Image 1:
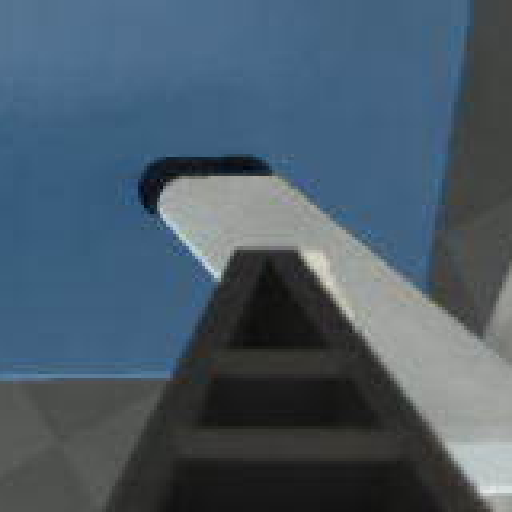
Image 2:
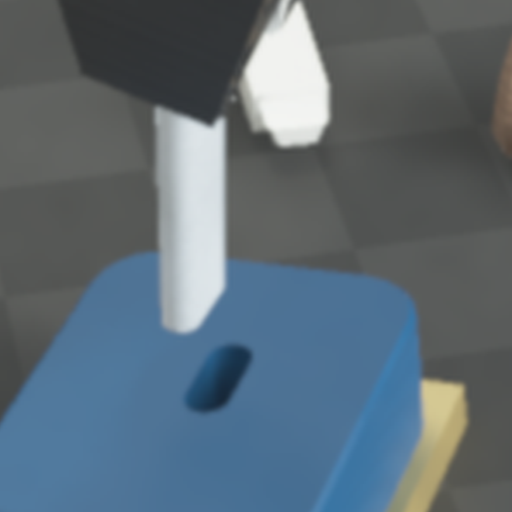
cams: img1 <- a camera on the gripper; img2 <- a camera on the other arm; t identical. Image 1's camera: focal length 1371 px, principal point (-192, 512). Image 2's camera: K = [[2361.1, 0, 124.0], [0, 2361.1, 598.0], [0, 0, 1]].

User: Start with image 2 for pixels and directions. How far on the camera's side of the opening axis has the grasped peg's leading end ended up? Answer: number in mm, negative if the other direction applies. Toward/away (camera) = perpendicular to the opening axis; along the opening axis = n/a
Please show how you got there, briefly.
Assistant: Image 2: tip at (193, 307), opening at (218, 377)
Image 1: tip at (222, 198), opening at (205, 186)
Let g be the gap along the axis, d the offset away from image 2's camera, and s the offset to the right in image 2
s ≈ -1.5 mm
In image 2 it looks 8.1 mm out along the axis: 0.78 g + 0.62 d = 8.1
In image 1 it looks 0.0 mm across the axis (down is positive): -0.88 d + 0.48 s = 0.0
Solving: g = 11.0 mm, d = -0.8 mm
So: 0.8
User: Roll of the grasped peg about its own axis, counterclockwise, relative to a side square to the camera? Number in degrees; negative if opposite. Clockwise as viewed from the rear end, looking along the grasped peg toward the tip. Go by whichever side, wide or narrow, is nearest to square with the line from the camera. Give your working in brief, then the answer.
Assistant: Across its tip, its midline runs from (181, 304) to (205, 310)
Square to the camera, that would run from (180, 307) to (206, 307)
So it's rolled about 23° clockwise
So: -23
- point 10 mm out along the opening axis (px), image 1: (235, 208)
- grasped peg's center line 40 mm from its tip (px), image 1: (430, 397)
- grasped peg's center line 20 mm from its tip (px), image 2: (190, 151)
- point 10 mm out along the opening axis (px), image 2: (207, 307)
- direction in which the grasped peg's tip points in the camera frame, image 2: [0.03, 0.73, 0.68]
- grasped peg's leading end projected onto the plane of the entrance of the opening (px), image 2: (205, 384)
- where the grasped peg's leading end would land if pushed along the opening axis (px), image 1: (190, 175)
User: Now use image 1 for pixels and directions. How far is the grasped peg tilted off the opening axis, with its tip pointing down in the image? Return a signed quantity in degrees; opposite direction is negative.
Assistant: -6
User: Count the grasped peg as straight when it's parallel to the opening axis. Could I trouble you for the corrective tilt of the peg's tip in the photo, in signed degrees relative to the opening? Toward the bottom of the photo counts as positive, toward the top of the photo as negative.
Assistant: +6°
